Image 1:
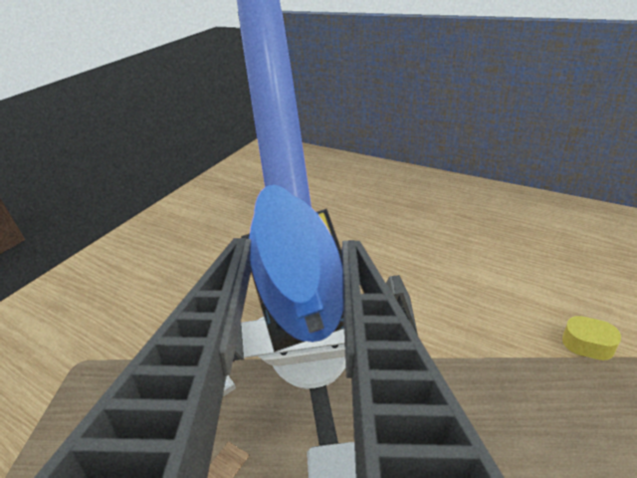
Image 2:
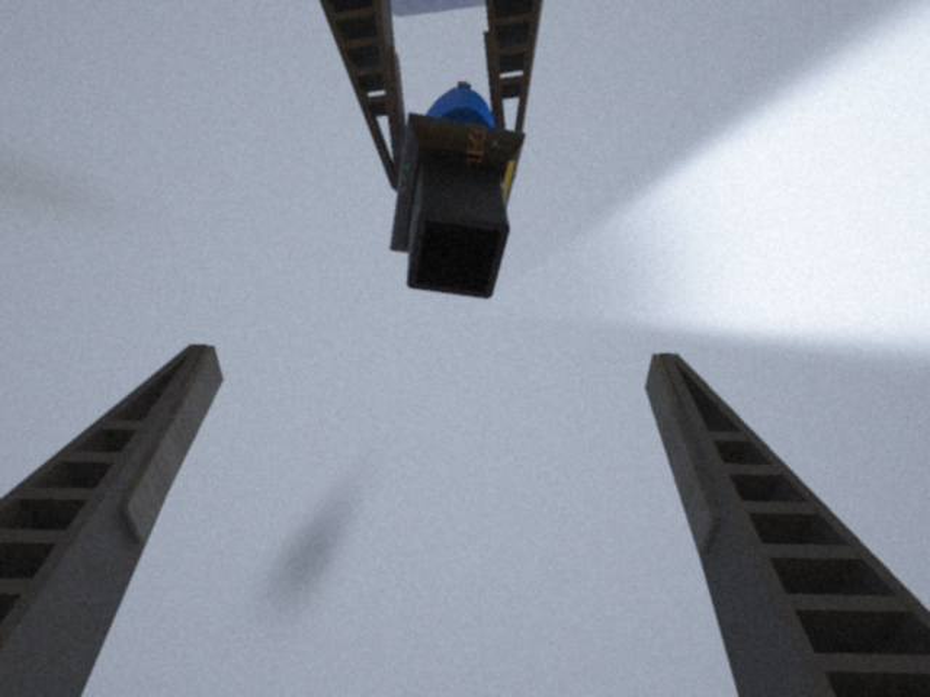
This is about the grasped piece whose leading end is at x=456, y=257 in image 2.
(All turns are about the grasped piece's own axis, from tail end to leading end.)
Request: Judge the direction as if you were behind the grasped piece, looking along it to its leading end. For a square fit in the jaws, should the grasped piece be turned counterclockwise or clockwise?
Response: clockwise
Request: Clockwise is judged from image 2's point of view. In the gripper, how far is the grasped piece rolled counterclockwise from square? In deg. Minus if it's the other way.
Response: -19
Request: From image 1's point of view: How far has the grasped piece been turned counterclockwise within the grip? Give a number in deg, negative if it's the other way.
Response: 19
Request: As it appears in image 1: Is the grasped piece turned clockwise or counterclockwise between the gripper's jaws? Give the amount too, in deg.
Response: counterclockwise, 19°
